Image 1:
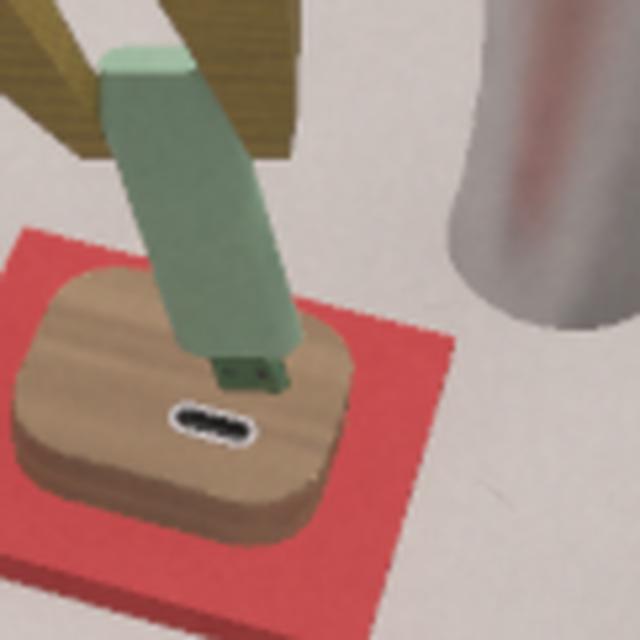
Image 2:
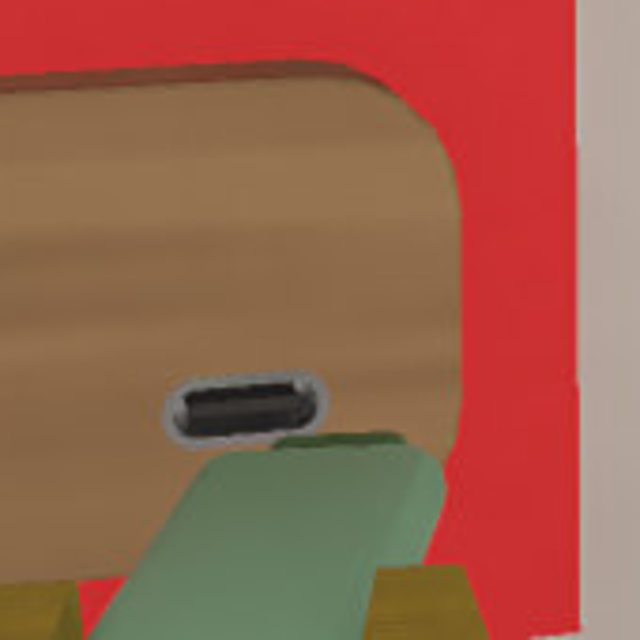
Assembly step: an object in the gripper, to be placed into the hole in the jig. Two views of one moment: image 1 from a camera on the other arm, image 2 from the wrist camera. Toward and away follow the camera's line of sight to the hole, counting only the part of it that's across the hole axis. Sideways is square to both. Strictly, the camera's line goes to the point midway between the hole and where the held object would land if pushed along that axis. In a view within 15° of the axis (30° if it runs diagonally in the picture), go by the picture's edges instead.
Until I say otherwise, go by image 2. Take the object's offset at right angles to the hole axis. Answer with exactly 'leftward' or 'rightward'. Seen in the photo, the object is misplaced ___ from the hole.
rightward
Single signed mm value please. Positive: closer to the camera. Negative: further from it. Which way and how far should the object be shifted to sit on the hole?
2.5
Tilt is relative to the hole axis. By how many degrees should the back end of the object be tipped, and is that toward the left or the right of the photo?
16°, toward the right.
